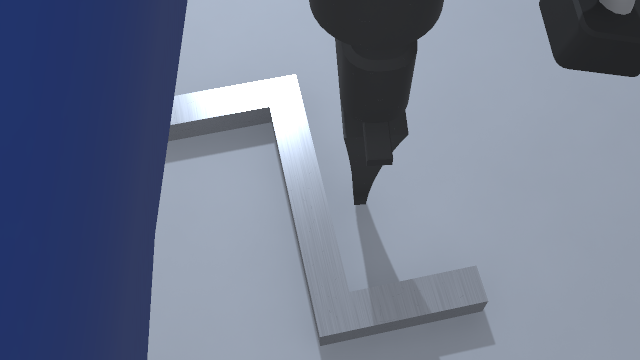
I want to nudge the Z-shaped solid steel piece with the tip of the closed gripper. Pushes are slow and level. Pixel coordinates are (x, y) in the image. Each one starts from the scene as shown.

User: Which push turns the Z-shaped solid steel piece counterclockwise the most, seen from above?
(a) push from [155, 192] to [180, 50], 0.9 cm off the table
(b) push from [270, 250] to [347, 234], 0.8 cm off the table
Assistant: (b)
